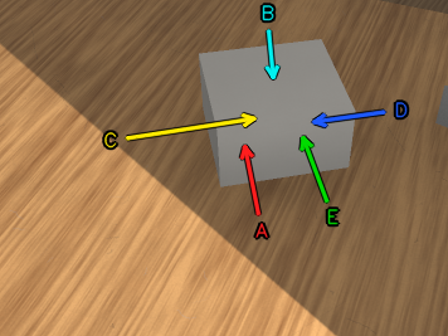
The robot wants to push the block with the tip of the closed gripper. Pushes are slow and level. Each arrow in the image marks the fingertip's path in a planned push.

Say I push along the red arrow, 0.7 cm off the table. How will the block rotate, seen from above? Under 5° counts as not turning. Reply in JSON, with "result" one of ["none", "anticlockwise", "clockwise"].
{"result": "clockwise"}
